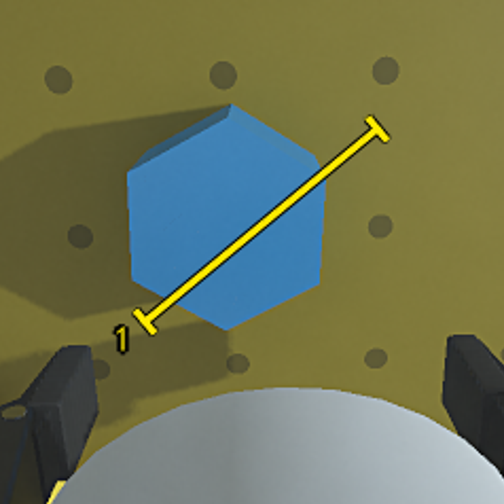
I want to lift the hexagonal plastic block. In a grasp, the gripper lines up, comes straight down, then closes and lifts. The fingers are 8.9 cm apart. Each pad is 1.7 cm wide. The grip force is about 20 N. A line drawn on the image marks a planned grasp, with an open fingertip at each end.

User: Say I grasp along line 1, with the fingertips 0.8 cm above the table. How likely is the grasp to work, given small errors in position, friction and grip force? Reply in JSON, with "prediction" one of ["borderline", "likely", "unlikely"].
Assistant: {"prediction": "likely"}
